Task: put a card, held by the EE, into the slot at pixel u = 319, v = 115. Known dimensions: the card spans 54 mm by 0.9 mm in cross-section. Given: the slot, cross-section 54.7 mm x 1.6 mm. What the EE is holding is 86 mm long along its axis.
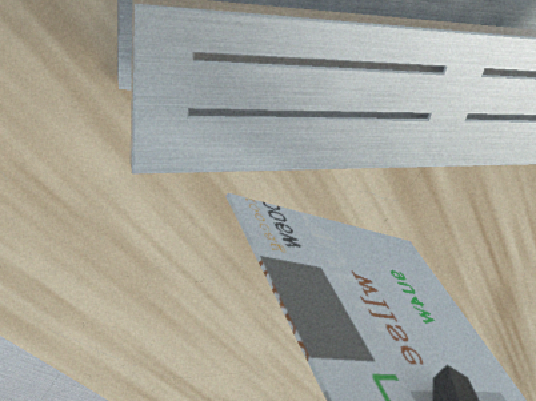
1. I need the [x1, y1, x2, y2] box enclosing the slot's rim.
[193, 110, 427, 119]
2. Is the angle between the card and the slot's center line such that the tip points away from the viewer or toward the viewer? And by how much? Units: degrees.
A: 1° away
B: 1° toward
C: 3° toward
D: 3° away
C
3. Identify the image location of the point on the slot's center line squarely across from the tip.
(338, 149)
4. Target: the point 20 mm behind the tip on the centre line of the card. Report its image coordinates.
(369, 284)
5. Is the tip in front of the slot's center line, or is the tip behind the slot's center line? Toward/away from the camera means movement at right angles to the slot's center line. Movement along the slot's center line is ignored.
Behind
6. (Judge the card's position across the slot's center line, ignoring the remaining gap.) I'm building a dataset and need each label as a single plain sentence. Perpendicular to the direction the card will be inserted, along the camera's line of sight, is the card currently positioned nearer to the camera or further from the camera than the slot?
It is positioned further from the camera.
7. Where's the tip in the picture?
(329, 221)
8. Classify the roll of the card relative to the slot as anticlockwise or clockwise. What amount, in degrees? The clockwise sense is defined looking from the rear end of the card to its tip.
25° clockwise
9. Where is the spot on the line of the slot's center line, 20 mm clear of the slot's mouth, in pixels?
(349, 170)
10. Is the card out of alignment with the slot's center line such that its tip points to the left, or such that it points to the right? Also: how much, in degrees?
6° left
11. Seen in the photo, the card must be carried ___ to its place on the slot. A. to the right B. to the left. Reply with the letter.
A
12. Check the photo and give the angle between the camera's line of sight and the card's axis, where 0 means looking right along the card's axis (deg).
49
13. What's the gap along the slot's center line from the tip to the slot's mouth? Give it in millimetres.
13.0 mm
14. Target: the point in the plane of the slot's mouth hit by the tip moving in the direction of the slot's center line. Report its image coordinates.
(312, 185)
